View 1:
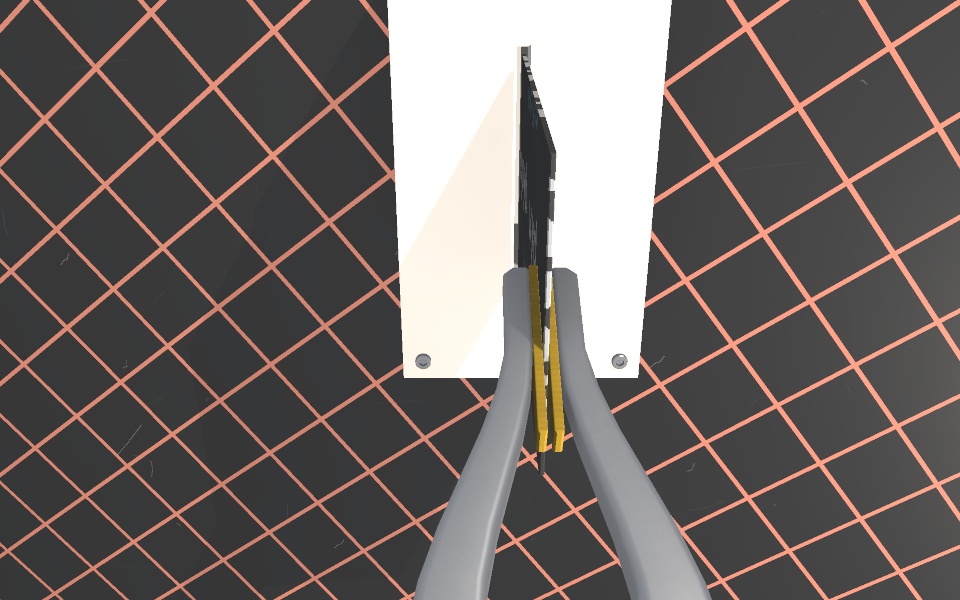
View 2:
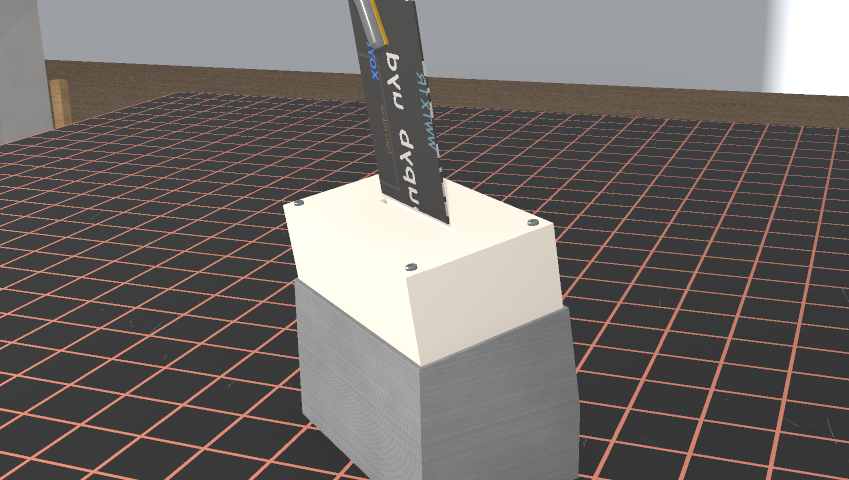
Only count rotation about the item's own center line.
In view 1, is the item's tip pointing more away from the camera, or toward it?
Away
